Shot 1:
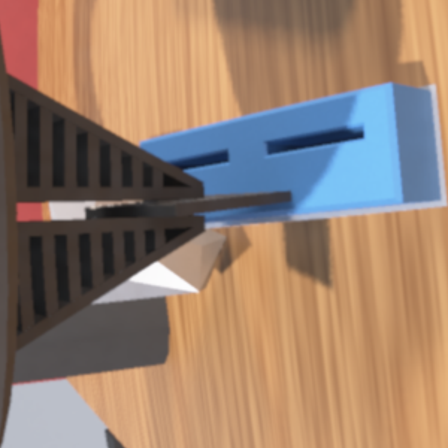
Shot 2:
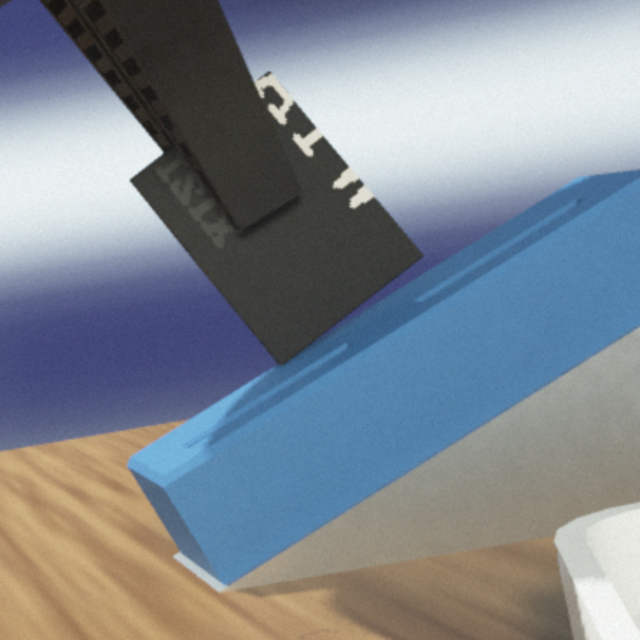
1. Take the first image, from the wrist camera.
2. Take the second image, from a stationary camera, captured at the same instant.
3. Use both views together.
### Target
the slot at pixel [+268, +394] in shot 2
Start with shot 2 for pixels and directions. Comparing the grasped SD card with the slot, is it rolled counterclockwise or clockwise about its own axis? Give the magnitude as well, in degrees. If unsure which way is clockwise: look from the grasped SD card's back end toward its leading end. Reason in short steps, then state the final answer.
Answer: Across its leading end, its midline runs from (280, 365) to (422, 256)
Matched to the slot, that would run from (282, 366) to (420, 256)
So it's rolled about 3° clockwise
=> 3 degrees clockwise
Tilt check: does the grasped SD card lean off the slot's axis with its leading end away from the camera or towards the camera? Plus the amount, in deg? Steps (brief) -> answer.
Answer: If it were straight, the grasped SD card would be seen about 79° from end-on
It's seen about 81° from end-on
Its back end leans 81 - 79 = 2° away from the camera, so its leading end points towards the camera
=> 2 degrees towards
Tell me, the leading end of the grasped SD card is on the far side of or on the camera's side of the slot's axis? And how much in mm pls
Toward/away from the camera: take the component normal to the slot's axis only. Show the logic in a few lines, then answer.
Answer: Shot 2: leading end at (351, 311), slot at (268, 394)
Shot 1: leading end at (244, 198), slot at (310, 141)
Let g be the gap along the axis, d the offset away from shot 2's camera, and s the offset to the right in shot 2
s ≈ 14.8 mm
In shot 2 it looks 4.2 mm out along the axis: 0.98 g + 0.21 d - 0.01 s = 4.2
In shot 1 it looks 12.3 mm across the axis (down is positive): 1.0 d - 0.06 s = 12.3
Solving: g = 1.6 mm, d = 13.2 mm
=> 13.2 mm to the far side
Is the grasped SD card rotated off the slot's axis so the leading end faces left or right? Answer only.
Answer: right
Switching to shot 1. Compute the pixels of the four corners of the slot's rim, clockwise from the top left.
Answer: (264, 143), (361, 125), (363, 138), (265, 155)
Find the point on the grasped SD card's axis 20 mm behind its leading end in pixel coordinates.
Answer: (175, 206)
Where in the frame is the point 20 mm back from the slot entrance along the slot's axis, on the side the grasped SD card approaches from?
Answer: (234, 136)
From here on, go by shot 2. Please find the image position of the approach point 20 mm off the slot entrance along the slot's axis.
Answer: (183, 261)
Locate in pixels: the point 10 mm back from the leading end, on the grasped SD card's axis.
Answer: (303, 252)
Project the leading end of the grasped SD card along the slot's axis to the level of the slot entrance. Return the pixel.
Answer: (357, 320)
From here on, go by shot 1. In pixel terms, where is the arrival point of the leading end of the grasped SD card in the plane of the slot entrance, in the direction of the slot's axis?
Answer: (249, 197)
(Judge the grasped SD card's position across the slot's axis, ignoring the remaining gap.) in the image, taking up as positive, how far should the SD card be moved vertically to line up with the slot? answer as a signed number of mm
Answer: +11.3 mm
